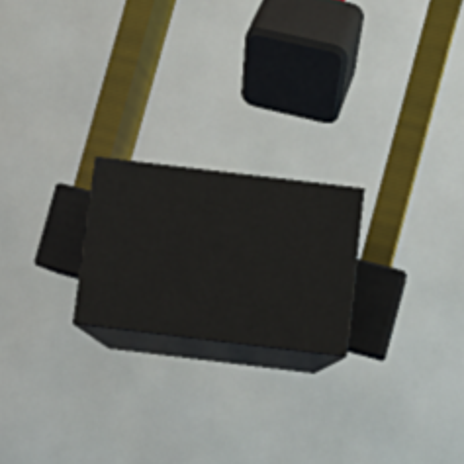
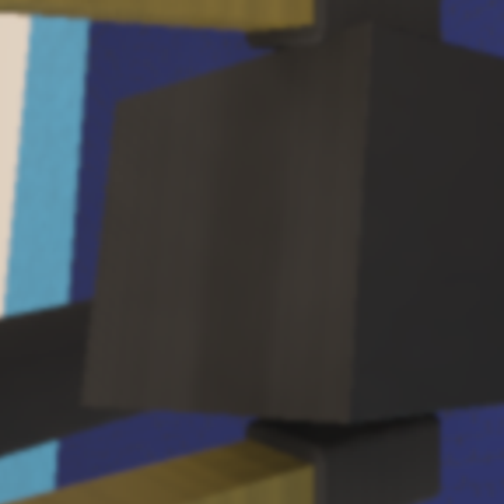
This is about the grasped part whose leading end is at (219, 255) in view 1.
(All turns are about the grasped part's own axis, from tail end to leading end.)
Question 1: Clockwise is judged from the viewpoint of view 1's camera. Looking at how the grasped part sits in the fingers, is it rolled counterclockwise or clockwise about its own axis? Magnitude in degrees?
9° counterclockwise

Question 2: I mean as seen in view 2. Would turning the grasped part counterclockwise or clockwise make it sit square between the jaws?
counterclockwise

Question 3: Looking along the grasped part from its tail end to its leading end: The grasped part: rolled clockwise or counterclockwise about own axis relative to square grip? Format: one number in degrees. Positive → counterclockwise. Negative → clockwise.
-9

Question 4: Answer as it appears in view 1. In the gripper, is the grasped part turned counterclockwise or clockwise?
counterclockwise
